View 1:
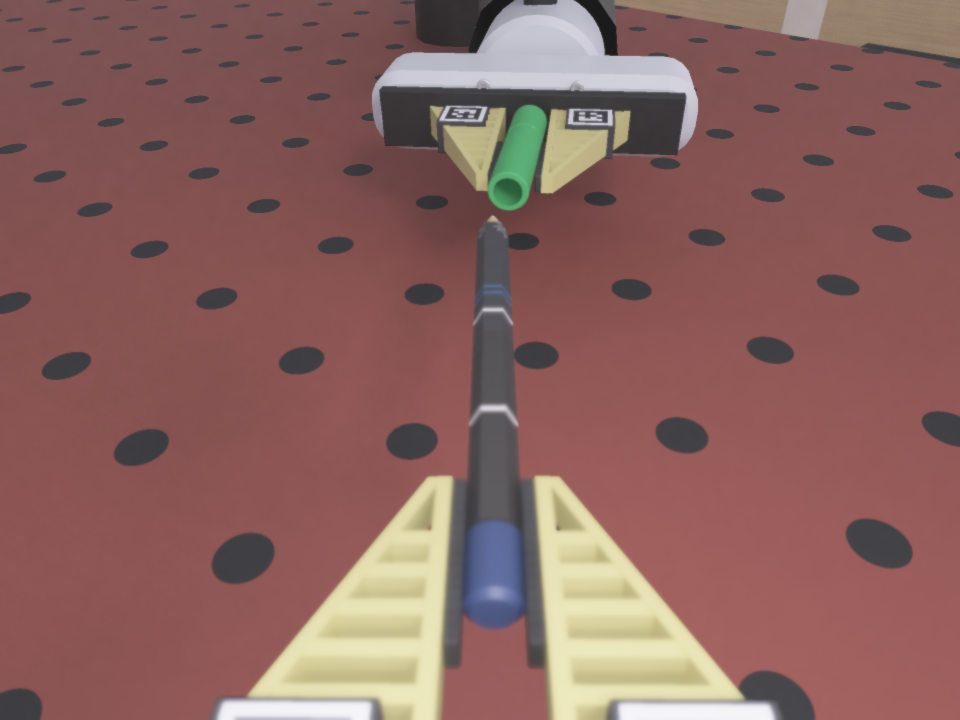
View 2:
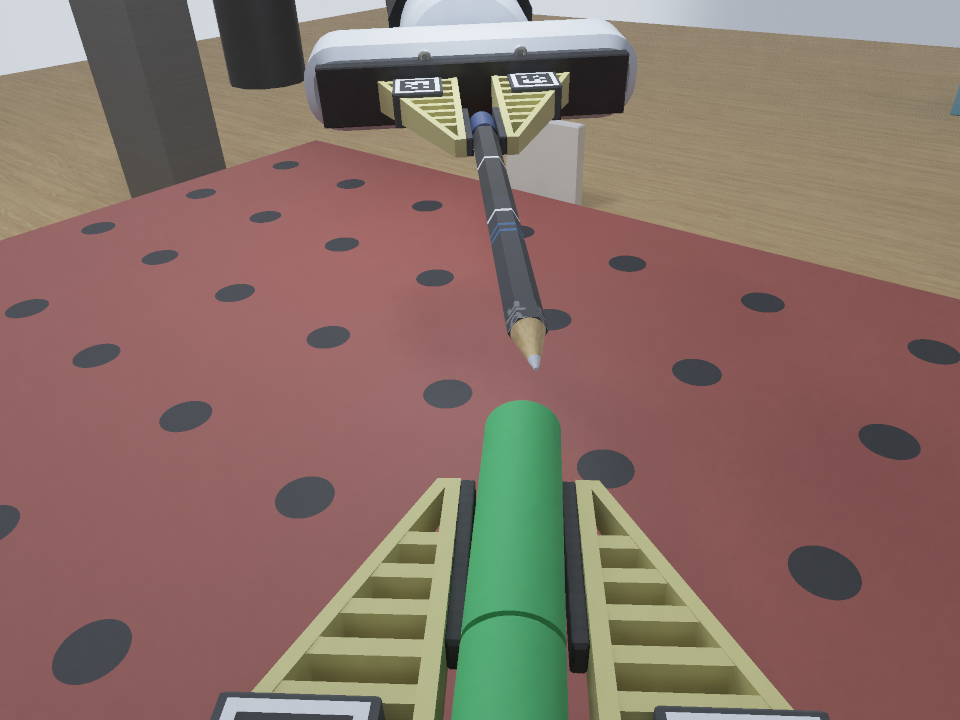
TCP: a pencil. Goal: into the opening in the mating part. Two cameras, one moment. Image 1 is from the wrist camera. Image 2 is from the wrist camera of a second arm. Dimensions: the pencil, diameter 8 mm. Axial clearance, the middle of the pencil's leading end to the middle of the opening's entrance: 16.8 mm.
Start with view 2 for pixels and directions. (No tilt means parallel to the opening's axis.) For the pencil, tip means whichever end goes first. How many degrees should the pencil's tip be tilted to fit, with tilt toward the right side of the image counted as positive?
-9°
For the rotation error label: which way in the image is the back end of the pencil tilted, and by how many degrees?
Left, 9°
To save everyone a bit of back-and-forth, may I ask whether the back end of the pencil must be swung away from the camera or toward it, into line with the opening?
Away
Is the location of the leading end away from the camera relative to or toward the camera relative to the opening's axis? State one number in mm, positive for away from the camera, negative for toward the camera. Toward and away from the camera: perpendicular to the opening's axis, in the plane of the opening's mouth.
0
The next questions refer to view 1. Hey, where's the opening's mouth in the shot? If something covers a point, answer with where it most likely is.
(507, 192)
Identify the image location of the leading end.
(492, 217)
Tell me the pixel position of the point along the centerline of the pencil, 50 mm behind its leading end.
(492, 306)
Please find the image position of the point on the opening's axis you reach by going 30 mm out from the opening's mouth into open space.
(492, 241)
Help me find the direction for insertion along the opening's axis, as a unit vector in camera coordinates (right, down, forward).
[0.16, -0.61, 0.77]
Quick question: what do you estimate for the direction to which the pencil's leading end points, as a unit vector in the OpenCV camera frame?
[0.01, -0.56, 0.83]
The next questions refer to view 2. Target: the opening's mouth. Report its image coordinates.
(522, 429)
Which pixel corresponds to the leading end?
(536, 369)
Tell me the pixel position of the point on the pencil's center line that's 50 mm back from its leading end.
(506, 237)
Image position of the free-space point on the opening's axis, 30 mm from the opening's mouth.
(527, 332)
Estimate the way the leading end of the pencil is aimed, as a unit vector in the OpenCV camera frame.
[0.08, 0.61, -0.79]
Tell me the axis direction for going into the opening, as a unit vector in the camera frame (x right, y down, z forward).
[-0.08, 0.55, -0.83]
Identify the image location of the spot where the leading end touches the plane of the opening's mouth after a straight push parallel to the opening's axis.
(535, 428)
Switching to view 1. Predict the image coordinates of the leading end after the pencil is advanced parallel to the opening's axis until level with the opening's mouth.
(501, 190)
